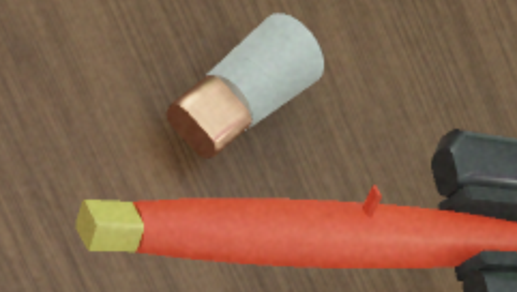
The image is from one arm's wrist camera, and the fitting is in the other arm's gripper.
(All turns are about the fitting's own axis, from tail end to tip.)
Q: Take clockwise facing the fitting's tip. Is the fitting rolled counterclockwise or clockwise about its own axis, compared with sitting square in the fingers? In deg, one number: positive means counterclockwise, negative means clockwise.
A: +24
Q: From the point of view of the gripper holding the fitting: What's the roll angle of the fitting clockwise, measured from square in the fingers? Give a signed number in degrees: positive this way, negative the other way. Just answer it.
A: +24
